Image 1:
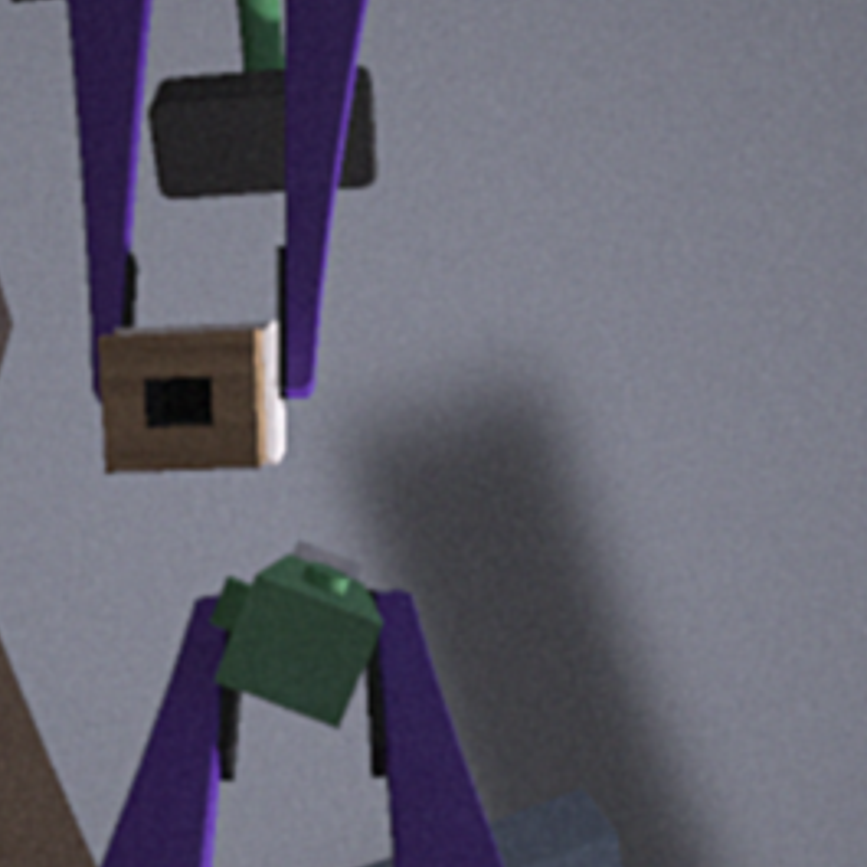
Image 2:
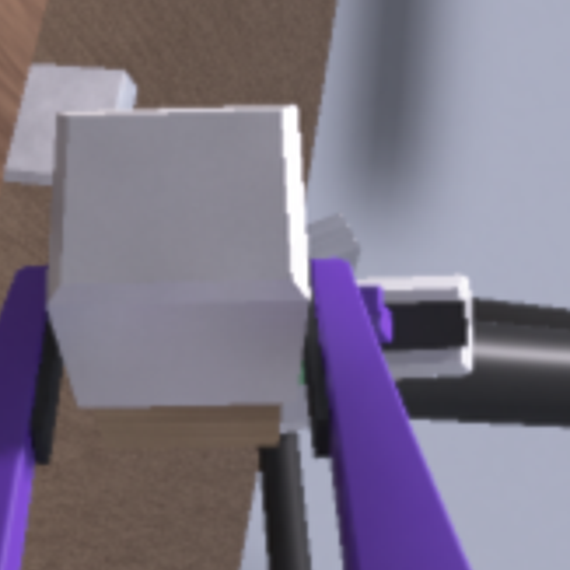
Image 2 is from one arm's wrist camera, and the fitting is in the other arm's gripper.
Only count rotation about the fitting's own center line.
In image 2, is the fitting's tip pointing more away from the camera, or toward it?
Toward

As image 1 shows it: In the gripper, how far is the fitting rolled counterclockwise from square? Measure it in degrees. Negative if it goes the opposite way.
-23.0
